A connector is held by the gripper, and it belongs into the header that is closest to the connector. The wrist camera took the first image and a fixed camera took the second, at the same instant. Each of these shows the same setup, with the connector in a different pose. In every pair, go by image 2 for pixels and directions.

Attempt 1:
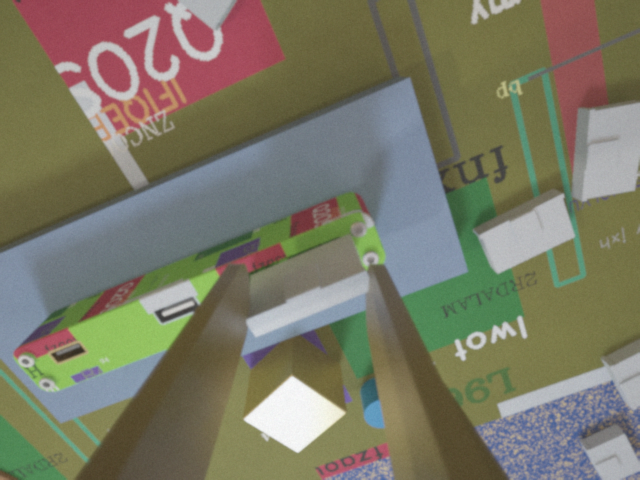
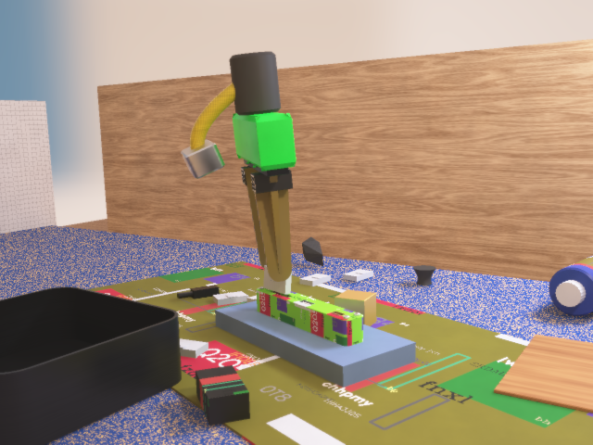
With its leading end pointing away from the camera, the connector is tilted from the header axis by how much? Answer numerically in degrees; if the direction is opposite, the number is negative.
-4.6

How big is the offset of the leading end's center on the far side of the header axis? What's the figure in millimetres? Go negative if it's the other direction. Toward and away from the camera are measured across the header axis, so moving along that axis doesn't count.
+3.1

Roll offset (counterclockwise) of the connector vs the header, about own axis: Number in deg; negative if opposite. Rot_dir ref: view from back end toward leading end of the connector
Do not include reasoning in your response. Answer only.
+1.2

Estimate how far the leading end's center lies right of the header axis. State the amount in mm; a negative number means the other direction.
-2.3

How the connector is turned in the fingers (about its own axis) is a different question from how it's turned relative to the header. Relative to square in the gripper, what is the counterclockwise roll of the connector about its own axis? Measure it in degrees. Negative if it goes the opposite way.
+23.0
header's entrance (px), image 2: x=278, y=293
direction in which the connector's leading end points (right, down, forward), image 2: [-0.06, 1.00, 0.08]

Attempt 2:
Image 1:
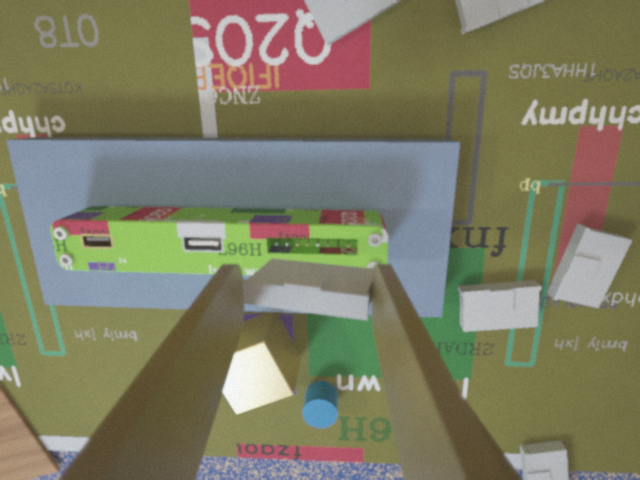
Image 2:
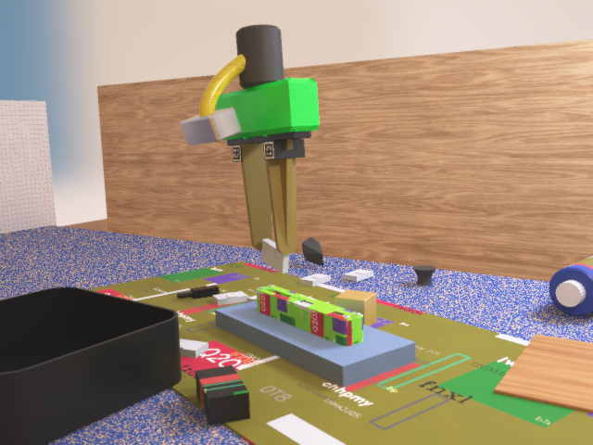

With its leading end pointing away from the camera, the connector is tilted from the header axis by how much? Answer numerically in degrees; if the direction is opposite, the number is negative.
+10.9

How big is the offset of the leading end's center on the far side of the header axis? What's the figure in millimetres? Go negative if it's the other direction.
+4.6

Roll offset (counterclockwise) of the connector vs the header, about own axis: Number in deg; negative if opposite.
0.0

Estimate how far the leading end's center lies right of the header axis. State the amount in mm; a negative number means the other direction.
-3.6

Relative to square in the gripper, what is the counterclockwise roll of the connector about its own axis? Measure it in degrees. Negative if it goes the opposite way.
-0.4
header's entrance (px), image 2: x=278, y=293
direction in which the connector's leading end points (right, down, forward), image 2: [-0.06, 0.94, 0.34]

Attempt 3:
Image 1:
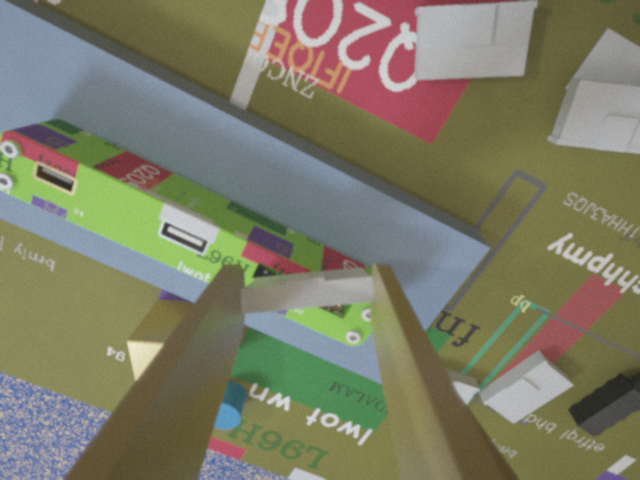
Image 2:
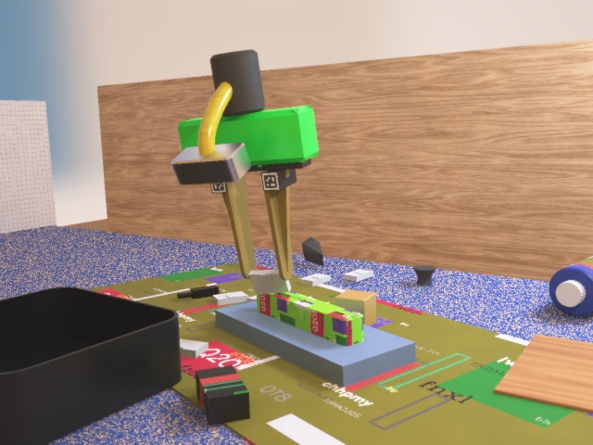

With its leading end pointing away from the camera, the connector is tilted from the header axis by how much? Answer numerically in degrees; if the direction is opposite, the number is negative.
+19.0

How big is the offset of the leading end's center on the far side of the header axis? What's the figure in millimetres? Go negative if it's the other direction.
-3.8

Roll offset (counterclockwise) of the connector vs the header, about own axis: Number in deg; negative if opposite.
+33.2

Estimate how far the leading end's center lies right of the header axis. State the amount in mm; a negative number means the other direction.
-5.7

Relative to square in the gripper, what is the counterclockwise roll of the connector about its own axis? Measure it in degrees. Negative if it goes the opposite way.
+5.6
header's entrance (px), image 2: x=278, y=293
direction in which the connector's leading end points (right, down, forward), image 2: [0.24, 0.85, 0.47]

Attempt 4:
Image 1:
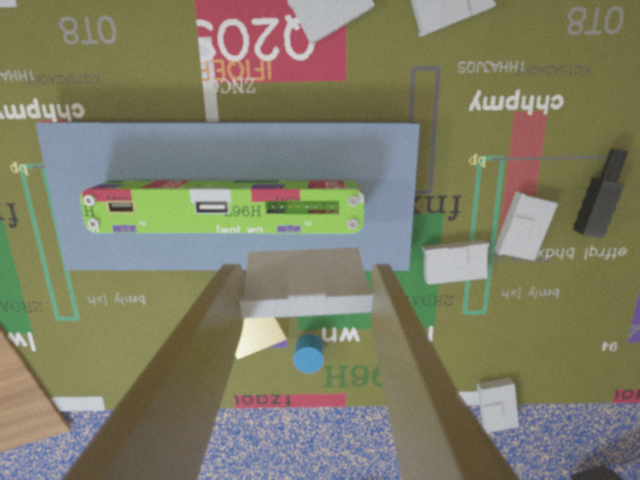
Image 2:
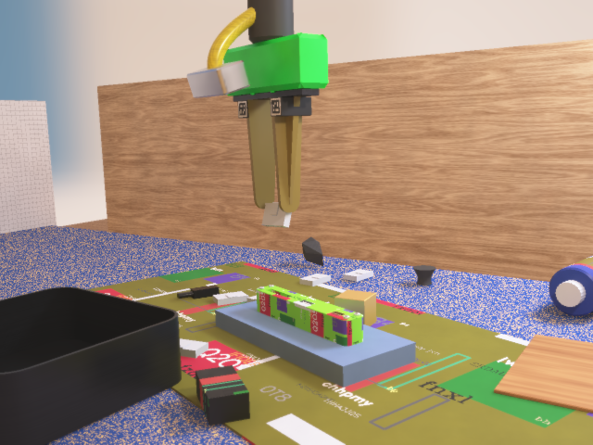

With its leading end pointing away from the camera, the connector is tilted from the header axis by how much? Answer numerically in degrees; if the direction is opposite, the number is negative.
-14.8

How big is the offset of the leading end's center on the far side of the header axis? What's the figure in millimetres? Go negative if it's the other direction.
+2.9

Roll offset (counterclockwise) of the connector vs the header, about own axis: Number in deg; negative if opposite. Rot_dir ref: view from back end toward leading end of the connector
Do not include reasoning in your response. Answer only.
+0.1

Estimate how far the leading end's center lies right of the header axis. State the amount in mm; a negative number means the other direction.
-1.9

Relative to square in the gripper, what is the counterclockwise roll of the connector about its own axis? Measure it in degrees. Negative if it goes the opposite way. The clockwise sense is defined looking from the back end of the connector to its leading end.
-0.8
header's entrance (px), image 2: x=278, y=293
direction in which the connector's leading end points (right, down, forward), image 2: [-0.18, 0.98, -0.10]

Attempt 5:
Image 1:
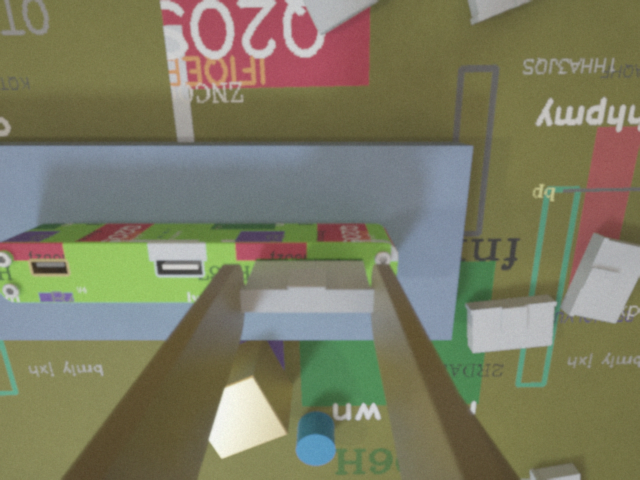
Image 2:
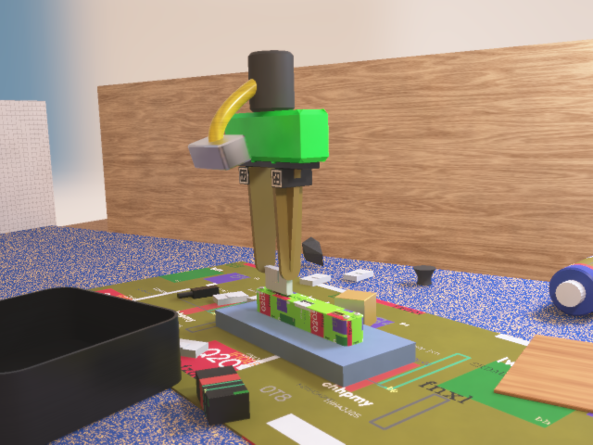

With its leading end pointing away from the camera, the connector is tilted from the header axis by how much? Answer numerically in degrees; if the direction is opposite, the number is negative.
0.0

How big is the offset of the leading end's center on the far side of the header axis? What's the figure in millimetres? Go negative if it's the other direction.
0.0

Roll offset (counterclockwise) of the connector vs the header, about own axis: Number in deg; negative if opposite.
0.0

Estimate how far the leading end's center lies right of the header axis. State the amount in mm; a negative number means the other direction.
0.0

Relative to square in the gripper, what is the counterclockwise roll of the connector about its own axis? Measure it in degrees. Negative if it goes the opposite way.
0.0
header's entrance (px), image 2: x=278, y=293
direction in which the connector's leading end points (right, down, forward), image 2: [0.03, 0.99, 0.16]

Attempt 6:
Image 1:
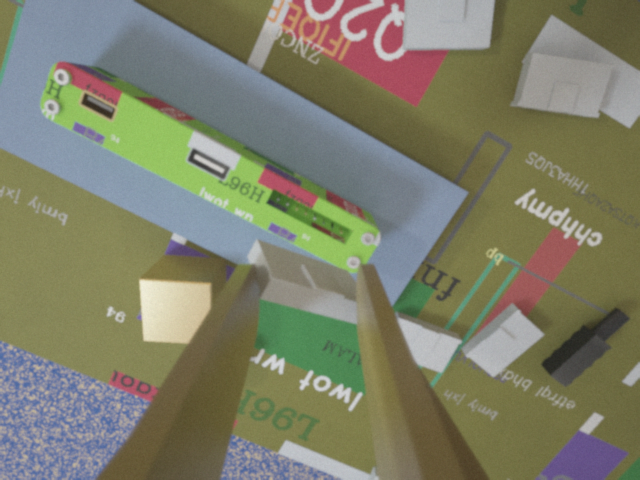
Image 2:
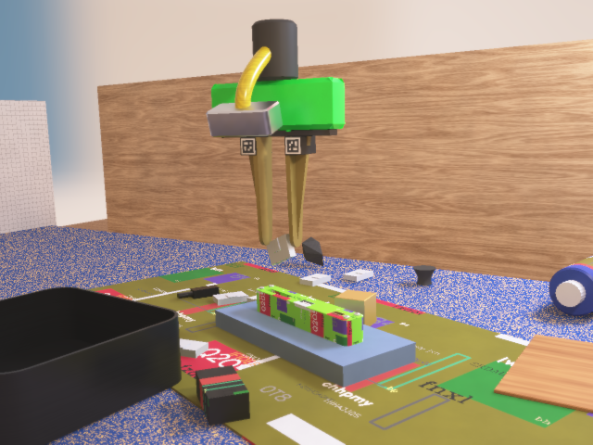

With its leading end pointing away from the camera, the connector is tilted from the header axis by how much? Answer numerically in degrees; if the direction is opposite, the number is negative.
-18.5

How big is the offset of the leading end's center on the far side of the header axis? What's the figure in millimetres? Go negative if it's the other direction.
+5.4

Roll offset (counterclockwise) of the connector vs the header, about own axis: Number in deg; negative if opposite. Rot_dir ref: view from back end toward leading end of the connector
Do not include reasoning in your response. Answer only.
-0.5

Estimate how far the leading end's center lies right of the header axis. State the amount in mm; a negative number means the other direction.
+5.5

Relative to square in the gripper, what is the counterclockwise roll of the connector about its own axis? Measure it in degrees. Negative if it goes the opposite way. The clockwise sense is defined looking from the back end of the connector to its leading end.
-31.1
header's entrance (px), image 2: x=278, y=293
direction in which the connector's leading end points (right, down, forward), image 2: [0.26, 0.95, -0.15]
